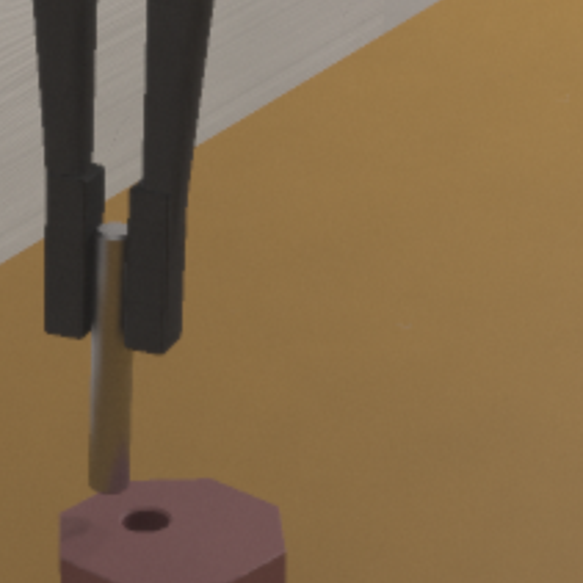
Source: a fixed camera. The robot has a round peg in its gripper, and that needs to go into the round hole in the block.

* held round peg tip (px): [108, 487]
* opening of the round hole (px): [145, 519]
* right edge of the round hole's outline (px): [169, 518]
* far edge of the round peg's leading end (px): [108, 479]
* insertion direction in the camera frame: [0.00, 0.81, 0.58]
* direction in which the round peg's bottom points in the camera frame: [-0.05, 0.84, 0.55]
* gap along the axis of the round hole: 6.6 mm
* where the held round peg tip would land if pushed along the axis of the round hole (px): [109, 513]
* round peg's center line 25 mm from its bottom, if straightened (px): [105, 385]
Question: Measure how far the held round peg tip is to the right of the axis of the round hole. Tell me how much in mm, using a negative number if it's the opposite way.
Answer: -8.2
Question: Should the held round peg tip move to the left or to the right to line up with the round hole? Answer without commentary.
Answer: right
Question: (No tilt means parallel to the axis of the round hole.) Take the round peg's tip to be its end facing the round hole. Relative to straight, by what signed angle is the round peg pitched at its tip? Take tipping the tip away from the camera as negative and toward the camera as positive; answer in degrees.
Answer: +2°
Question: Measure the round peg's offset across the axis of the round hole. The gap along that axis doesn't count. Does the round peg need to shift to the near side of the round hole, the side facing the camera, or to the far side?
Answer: near
